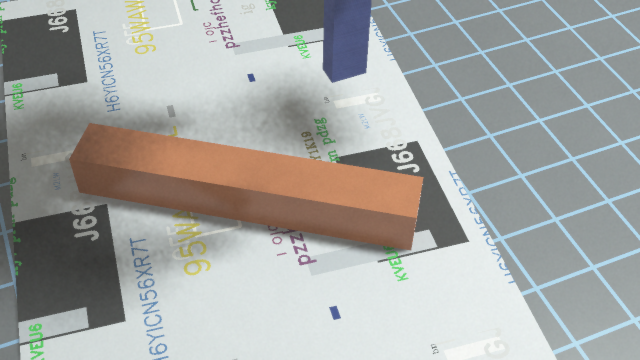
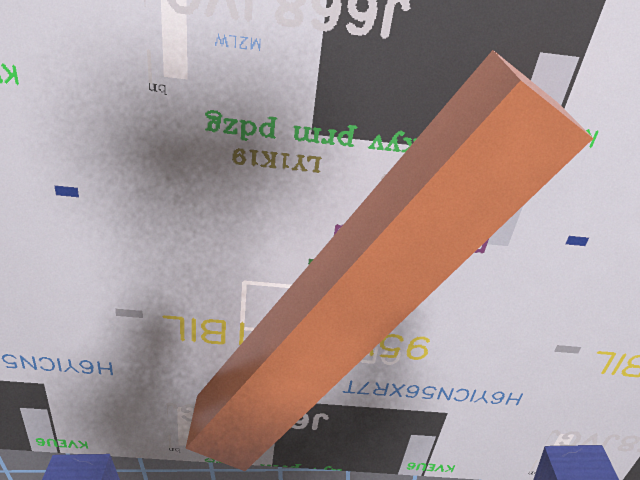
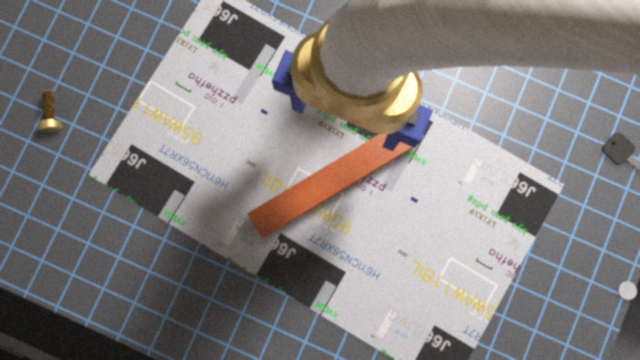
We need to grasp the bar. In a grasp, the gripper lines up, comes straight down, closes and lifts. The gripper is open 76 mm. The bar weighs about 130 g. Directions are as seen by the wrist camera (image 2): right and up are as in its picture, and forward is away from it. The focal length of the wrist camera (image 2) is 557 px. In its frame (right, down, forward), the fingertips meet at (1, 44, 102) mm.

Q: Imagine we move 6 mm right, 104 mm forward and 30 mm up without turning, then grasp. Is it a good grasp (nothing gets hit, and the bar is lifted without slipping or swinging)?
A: Yes.
